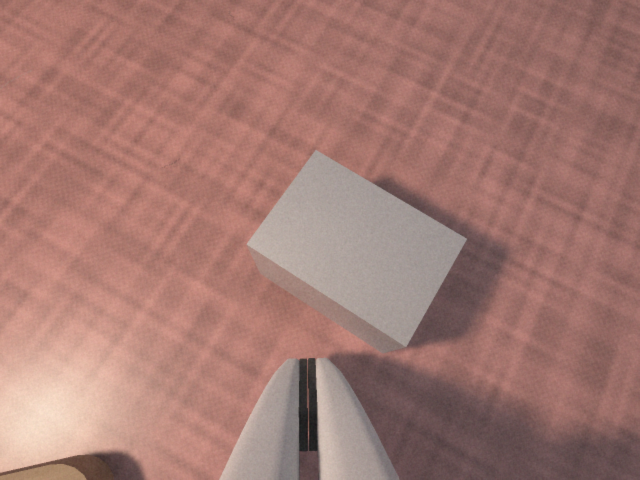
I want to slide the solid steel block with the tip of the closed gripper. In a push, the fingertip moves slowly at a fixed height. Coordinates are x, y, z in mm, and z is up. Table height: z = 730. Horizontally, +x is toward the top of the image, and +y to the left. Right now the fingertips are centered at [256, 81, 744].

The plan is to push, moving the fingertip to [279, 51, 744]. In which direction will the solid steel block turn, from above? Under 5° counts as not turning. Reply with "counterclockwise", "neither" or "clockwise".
counterclockwise

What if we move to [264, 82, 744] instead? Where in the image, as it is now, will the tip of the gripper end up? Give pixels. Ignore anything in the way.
[305, 345]

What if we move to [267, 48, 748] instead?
[424, 334]

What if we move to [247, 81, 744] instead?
[307, 407]

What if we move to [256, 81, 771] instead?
[307, 375]

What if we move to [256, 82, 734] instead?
[306, 375]
